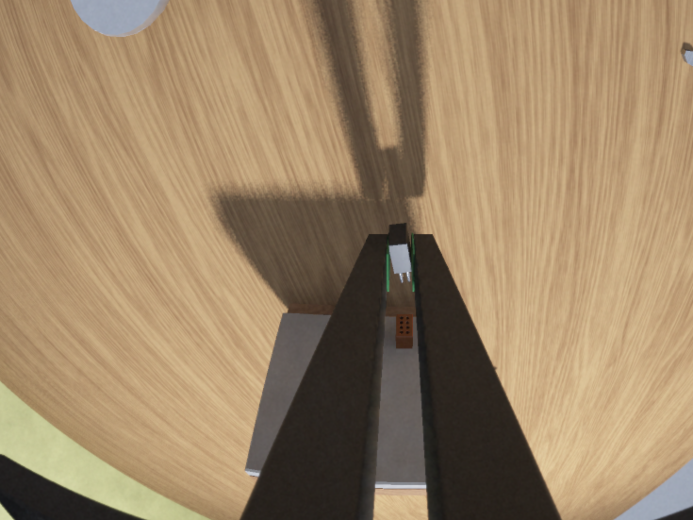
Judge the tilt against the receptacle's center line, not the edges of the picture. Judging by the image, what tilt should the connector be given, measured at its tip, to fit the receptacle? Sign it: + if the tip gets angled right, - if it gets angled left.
-8°
